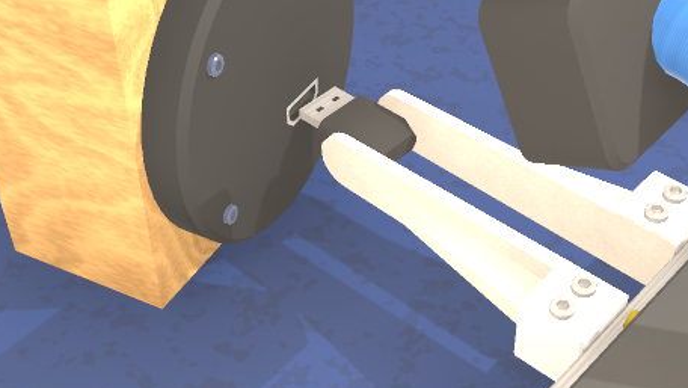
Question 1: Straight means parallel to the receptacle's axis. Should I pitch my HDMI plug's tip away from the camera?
No.
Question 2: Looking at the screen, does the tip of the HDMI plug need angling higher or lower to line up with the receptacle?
Lower
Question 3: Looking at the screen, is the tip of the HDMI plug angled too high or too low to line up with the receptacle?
Too high
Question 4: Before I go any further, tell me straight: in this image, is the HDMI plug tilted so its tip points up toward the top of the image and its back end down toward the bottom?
Yes
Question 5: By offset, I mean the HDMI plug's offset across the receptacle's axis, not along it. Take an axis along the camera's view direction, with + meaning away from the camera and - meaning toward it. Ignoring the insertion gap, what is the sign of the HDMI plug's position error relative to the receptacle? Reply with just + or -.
+
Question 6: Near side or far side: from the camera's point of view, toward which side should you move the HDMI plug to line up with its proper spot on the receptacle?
Near side
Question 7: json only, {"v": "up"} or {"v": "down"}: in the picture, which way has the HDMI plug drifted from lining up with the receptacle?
{"v": "up"}
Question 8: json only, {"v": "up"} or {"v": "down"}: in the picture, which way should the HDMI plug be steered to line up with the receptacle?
{"v": "down"}
